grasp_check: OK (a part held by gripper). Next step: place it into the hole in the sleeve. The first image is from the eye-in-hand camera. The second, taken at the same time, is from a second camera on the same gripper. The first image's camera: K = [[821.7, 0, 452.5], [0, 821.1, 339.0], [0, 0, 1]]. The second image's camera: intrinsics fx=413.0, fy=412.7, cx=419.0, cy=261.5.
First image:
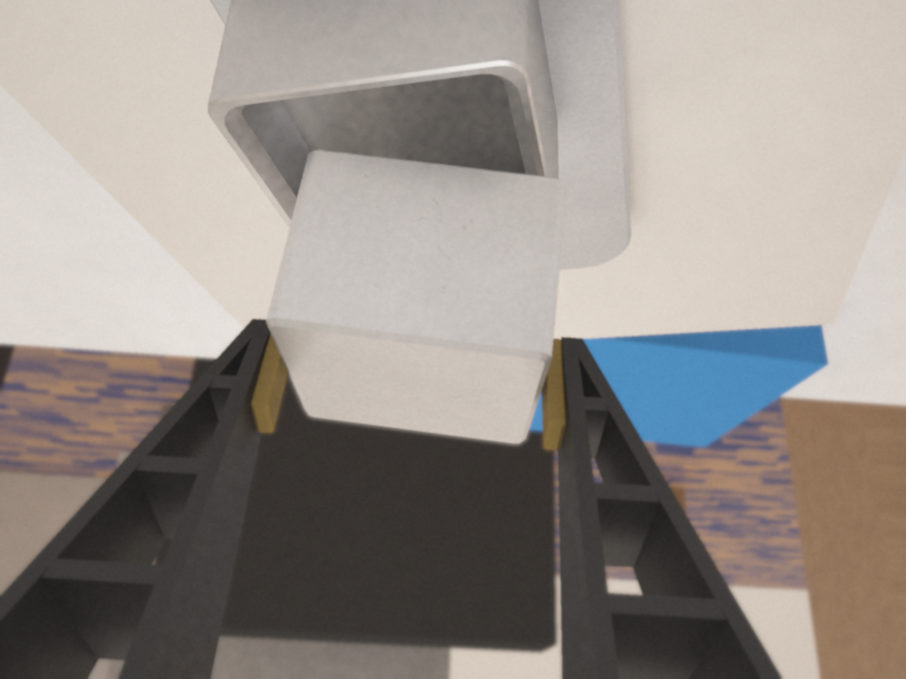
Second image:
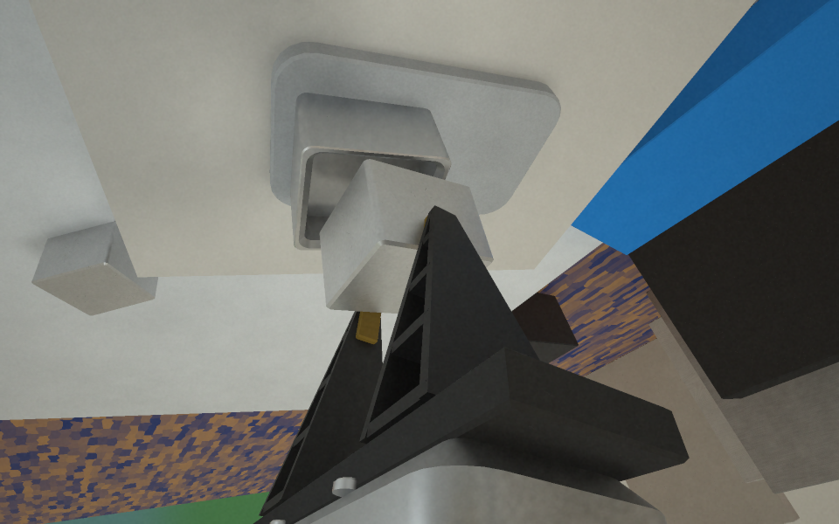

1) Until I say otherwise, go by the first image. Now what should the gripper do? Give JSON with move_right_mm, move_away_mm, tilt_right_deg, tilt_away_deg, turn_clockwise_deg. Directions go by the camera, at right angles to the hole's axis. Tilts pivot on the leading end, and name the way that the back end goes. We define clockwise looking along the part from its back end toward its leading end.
{"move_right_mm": -5.9, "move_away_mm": -4.4, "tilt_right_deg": 5, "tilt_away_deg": -1, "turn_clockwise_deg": -14}
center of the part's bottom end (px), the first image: x=437, y=230
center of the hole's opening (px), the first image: x=401, y=184
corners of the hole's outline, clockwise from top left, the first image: x=233, y=117, x=501, y=83, x=538, y=239, x=328, y=257
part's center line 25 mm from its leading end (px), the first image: x=412, y=383
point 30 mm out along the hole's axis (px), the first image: x=385, y=369
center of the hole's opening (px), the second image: x=368, y=208
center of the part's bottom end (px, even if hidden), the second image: x=393, y=210
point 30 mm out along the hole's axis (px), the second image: x=386, y=287
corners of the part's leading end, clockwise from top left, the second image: x=366, y=158, x=468, y=186, x=412, y=247, x=320, y=232
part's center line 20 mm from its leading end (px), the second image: x=404, y=266
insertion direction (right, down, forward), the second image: [-0.23, -0.80, 0.56]
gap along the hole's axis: 0.5 cm
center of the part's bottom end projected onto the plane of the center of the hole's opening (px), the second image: x=390, y=198
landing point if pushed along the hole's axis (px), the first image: x=438, y=204
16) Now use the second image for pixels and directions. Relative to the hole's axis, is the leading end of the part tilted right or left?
right
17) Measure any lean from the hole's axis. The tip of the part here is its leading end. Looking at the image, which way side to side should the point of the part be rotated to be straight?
Left
